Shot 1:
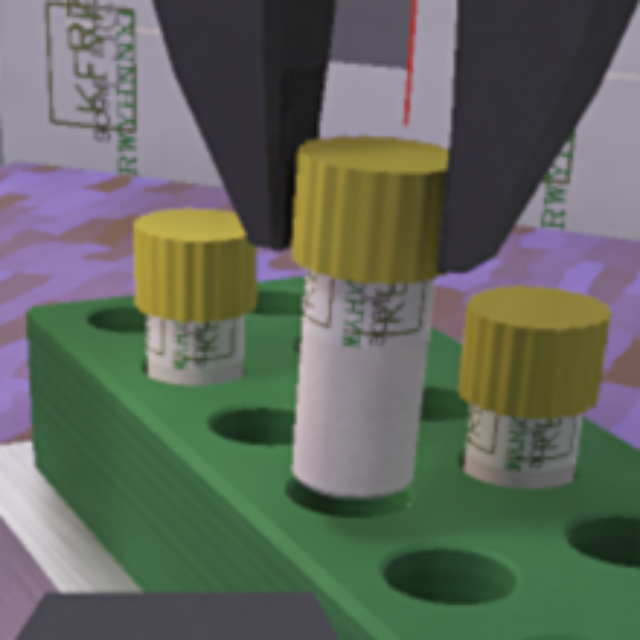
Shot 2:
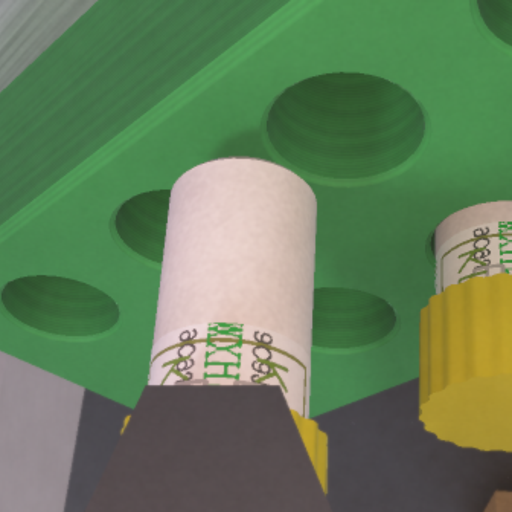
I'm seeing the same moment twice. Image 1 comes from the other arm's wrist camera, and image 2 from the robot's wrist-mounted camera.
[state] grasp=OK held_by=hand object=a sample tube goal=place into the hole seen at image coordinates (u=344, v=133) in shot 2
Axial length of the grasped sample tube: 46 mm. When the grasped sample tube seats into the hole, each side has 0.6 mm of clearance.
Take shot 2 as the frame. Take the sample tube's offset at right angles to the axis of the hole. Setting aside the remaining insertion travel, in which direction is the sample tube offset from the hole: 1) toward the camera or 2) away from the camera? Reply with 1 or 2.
2
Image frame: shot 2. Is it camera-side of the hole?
No.
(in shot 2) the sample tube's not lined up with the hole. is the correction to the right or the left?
to the right
